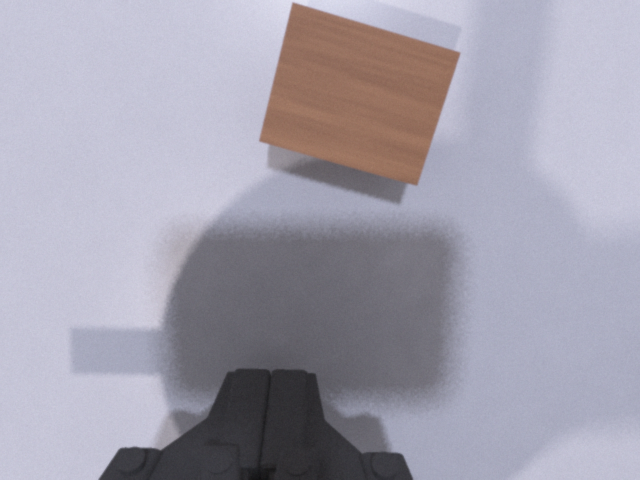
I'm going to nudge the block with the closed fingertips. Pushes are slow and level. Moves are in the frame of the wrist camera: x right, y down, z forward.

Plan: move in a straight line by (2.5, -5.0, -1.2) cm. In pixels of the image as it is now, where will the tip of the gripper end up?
(395, 150)

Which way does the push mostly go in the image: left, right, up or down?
up

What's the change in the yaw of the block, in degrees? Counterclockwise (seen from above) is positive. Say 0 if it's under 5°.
26

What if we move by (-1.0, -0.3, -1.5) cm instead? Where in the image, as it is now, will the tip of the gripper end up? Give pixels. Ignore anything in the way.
(211, 400)

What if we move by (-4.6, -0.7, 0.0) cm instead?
(63, 357)

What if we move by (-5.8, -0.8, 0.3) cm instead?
(20, 349)
